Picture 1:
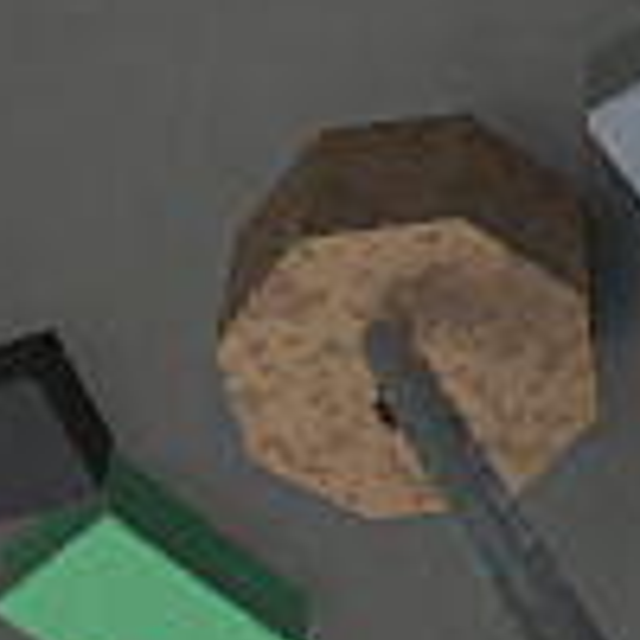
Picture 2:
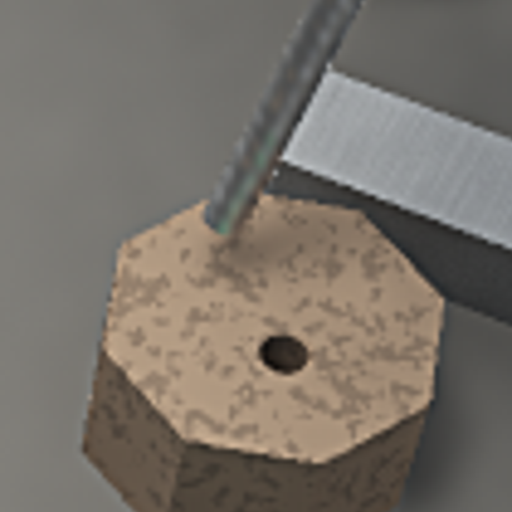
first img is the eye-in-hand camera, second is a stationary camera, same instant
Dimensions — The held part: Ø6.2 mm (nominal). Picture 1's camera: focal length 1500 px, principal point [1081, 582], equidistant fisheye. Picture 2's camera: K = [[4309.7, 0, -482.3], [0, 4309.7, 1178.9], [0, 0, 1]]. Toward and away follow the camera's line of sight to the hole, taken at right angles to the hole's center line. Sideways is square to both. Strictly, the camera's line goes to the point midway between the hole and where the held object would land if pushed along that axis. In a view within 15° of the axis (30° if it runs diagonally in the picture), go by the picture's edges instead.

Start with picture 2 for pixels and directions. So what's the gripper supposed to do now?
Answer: Tilt the held part's tail end 12° to the left and 18° nearer to the camera, pivoting on its tip. Shift the held part 12.5 mm to the right and 12.5 mm nearer to the camera. Then push it straight in.

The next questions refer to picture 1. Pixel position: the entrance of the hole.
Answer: [402, 411]

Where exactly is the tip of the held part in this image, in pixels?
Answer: [383, 341]

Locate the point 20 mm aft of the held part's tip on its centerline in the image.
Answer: [444, 445]

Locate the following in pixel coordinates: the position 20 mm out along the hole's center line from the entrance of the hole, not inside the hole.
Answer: [398, 532]

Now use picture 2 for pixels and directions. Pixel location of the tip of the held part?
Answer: [222, 222]

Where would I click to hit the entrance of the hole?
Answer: [285, 351]

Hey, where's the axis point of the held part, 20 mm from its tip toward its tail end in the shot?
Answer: [284, 102]

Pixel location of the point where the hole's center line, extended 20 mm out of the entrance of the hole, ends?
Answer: [311, 254]

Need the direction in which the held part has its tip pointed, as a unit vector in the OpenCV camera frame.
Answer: [-0.30, 0.64, 0.71]

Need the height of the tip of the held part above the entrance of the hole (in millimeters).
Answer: 8.1

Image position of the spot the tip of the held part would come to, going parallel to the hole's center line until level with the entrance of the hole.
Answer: [212, 261]

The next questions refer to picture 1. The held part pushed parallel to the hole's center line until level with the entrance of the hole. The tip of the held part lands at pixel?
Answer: [387, 295]
